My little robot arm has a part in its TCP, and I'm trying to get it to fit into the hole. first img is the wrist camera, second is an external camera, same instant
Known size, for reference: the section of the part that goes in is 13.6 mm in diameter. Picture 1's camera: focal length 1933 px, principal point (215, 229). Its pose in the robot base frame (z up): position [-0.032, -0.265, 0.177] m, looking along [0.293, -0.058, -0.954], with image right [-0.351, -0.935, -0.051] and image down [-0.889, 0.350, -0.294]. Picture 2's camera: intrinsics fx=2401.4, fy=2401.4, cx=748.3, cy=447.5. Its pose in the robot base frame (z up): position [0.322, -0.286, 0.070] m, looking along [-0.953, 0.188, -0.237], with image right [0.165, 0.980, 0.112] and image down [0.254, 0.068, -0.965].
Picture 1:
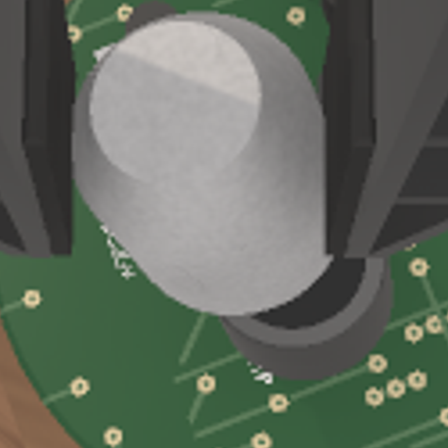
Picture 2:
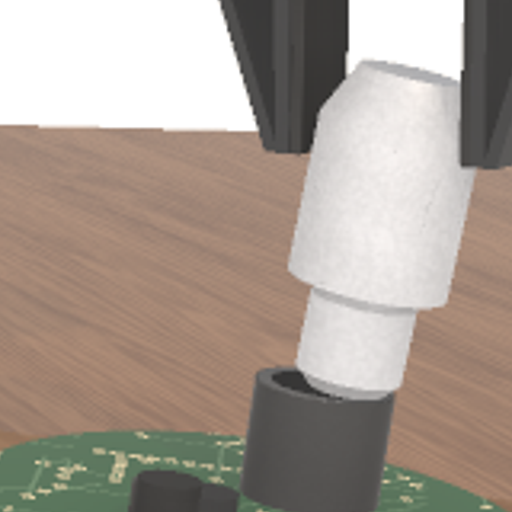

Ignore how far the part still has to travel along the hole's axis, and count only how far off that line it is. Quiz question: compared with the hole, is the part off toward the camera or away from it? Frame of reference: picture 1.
Away from it
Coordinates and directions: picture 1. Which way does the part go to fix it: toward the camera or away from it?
Toward the camera, 2 mm.
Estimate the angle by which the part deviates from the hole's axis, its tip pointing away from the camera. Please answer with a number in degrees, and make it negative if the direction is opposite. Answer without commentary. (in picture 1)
-1
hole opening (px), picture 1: (293, 258)
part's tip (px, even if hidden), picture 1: (261, 245)
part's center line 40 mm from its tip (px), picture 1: (178, 107)
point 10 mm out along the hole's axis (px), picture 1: (284, 230)
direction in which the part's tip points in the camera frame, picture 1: [0.18, 0.27, 0.95]
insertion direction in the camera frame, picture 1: [0.12, 0.27, 0.96]
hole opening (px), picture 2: (325, 385)
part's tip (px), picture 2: (345, 388)
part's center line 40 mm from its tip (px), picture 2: (410, 83)
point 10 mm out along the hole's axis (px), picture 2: (337, 309)
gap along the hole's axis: 0 mm
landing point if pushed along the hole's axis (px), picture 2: (344, 391)
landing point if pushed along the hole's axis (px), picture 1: (261, 246)
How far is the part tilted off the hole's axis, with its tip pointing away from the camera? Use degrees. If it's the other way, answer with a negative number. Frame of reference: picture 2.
1
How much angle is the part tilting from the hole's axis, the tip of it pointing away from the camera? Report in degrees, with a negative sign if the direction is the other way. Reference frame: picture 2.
1
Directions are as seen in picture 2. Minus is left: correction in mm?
-3 mm
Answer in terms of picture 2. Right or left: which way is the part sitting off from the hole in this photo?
right
